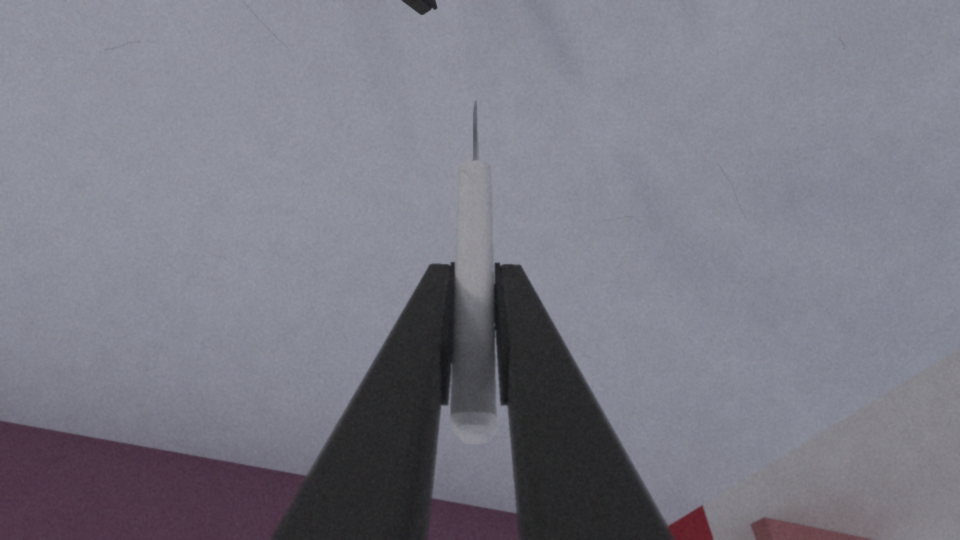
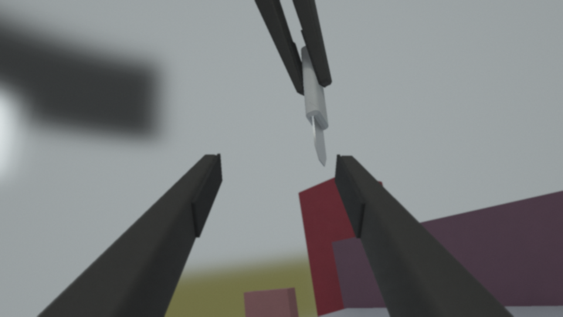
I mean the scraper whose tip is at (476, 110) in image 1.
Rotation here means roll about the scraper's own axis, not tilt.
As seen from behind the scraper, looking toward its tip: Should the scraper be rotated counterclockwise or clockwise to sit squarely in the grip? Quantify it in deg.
2° clockwise
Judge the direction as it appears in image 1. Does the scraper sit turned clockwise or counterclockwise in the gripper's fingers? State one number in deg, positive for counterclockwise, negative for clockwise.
2
